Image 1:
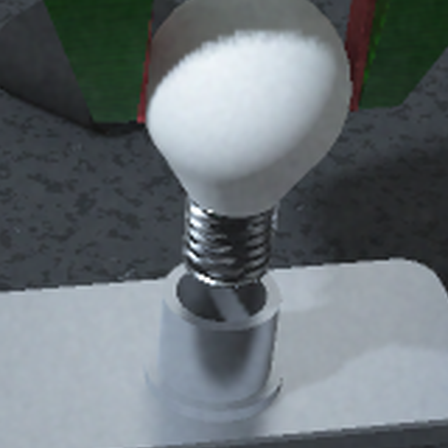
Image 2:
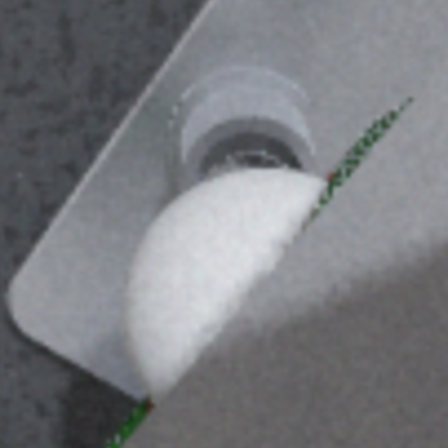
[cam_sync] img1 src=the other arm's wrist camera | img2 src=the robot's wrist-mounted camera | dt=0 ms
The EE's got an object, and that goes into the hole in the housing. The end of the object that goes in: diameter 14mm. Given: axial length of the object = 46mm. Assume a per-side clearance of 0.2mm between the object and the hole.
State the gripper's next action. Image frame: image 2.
It's lined up and straight, so push it straight in.
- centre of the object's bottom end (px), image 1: (225, 262)
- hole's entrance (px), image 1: (221, 292)
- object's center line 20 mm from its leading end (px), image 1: (237, 155)
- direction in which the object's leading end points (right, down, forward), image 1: [0.00, 0.76, 0.66]
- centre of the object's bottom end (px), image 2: (251, 200)
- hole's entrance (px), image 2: (249, 183)
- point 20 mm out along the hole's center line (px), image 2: (258, 244)
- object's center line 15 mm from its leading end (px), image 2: (257, 247)
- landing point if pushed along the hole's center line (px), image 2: (248, 183)
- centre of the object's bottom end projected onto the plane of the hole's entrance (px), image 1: (222, 293)
